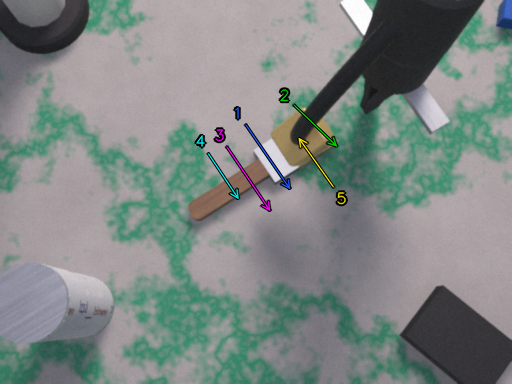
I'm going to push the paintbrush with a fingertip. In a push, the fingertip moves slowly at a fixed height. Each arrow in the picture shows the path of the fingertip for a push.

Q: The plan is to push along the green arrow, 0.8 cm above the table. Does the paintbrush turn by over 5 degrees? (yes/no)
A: yes
